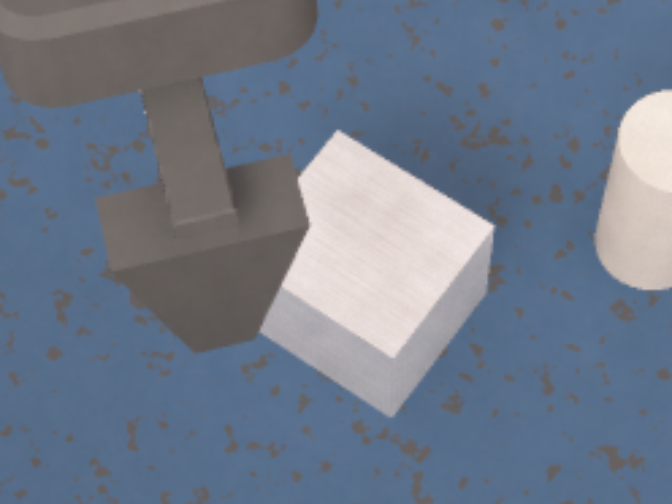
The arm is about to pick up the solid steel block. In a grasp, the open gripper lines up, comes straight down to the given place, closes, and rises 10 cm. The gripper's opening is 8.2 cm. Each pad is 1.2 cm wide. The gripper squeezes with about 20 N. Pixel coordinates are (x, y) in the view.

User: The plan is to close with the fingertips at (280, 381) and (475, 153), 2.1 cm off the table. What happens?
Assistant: It's held firmly, and lifts cleanly.
